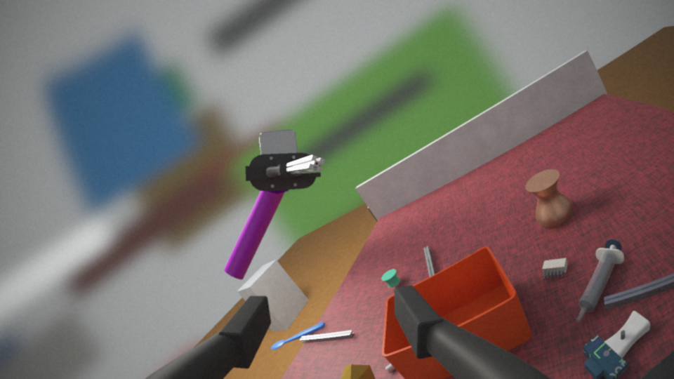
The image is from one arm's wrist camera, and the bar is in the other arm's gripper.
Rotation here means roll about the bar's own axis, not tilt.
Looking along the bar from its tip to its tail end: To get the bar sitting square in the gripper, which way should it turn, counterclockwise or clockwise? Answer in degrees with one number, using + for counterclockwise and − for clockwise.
+22
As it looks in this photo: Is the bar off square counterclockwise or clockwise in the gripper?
Clockwise
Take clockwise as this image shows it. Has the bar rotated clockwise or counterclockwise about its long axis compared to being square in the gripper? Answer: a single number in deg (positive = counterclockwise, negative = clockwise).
-22
